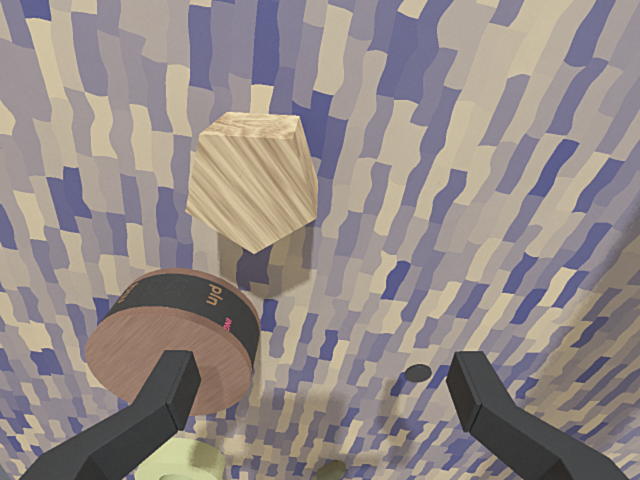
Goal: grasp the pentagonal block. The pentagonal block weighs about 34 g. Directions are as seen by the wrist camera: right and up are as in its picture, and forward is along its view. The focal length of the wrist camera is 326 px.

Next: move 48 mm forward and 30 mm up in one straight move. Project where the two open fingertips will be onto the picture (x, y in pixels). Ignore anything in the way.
(230, 277) and (415, 277)

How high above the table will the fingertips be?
4 mm

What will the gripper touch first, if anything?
The can
